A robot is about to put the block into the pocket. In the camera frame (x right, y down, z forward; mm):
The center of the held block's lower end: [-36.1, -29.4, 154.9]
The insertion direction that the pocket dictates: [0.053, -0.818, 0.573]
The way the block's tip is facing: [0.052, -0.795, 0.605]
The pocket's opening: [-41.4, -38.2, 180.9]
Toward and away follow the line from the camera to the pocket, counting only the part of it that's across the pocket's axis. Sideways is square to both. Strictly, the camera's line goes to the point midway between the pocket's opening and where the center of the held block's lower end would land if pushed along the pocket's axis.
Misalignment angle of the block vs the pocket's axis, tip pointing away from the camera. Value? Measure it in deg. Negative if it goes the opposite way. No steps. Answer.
+2
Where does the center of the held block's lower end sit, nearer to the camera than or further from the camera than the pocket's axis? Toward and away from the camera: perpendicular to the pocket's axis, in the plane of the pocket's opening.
nearer
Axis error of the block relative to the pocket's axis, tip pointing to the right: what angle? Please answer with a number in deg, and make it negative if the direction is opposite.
+1
